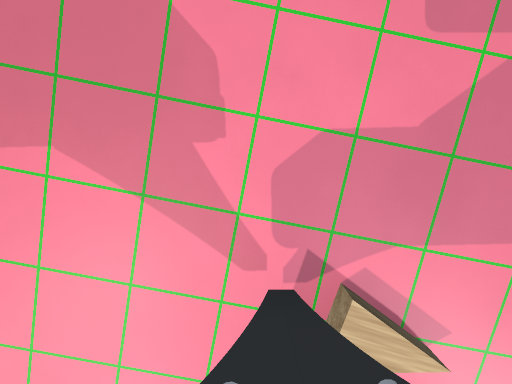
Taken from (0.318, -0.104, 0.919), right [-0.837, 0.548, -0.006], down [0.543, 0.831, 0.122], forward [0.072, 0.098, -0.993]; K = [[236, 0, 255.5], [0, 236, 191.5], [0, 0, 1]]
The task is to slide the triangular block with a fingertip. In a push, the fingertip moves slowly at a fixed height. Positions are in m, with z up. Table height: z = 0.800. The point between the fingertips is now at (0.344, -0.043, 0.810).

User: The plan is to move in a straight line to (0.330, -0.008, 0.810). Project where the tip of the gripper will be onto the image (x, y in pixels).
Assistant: (341, 338)

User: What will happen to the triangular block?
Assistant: It slides, and turns counterclockwise by about 10° (seen from above).

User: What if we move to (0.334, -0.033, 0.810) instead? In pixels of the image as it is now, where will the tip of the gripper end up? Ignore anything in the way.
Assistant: (309, 302)
